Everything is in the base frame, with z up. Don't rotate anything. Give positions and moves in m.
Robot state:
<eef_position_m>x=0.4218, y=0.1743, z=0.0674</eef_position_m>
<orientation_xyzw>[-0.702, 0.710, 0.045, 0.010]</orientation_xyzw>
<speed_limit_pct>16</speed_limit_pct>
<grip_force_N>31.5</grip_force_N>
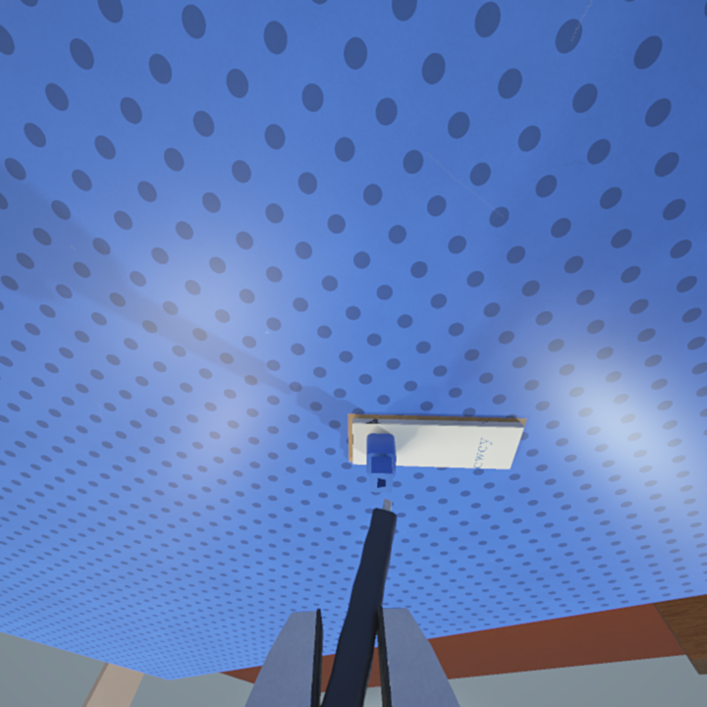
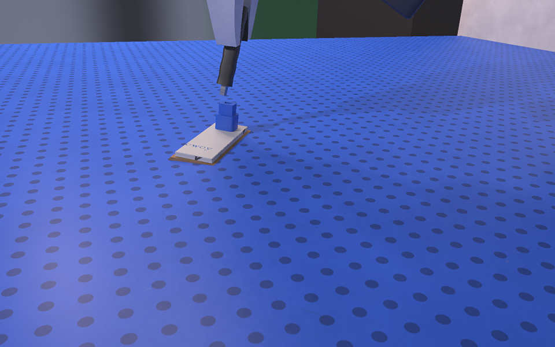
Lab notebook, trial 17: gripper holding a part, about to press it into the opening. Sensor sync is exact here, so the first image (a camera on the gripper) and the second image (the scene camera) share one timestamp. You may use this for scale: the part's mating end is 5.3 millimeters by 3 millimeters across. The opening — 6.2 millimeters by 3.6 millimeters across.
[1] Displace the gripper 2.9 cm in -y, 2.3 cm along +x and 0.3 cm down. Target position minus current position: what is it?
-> x=0.0230, y=-0.0290, z=-0.0030
